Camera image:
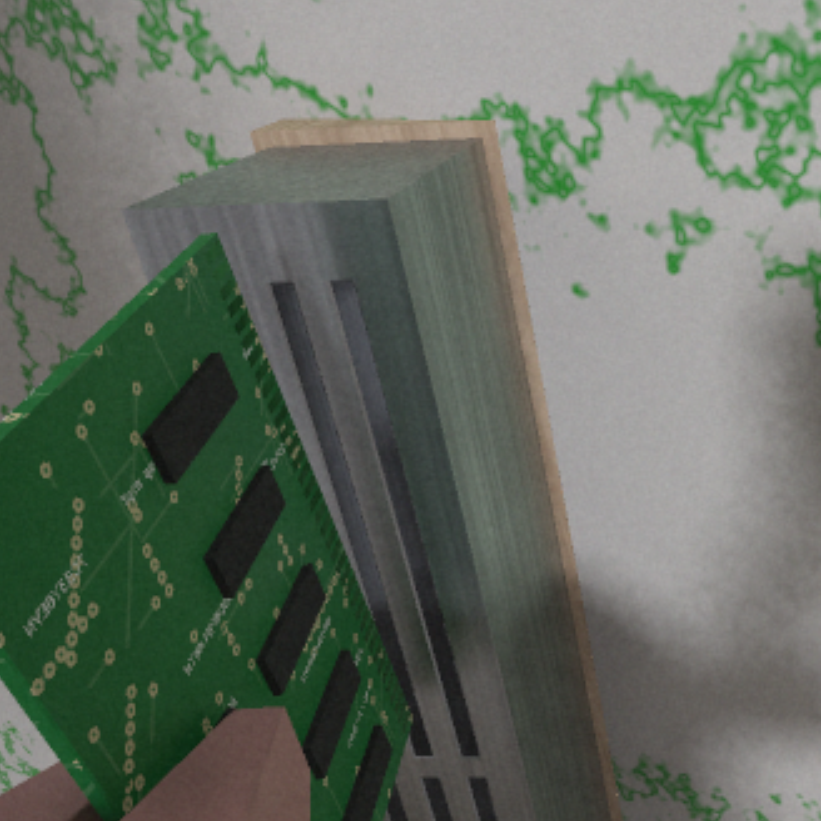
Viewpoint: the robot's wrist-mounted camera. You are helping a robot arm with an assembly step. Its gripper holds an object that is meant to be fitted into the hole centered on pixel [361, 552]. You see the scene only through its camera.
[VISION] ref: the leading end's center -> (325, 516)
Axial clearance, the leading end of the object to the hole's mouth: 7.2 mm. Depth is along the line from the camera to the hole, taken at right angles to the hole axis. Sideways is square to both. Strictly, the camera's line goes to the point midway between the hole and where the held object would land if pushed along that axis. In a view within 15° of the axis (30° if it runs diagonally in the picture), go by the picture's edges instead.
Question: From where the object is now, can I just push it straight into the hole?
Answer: No. Swing the object's tail end 9° to the left, pivoting on its leading end. Move the object 6.2 mm to the right and 8.4 mm further from the camera. Then guide it straight in.

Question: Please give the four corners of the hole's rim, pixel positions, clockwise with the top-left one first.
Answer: (270, 289), (292, 288), (431, 754), (413, 754)

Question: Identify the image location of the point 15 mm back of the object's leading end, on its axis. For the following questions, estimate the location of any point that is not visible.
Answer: (283, 601)

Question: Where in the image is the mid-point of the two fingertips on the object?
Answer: (229, 738)

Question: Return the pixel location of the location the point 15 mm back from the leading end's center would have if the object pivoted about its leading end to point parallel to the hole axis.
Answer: (262, 591)

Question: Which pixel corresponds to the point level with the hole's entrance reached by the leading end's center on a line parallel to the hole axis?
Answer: (351, 486)

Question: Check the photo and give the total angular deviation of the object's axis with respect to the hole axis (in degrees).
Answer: 9
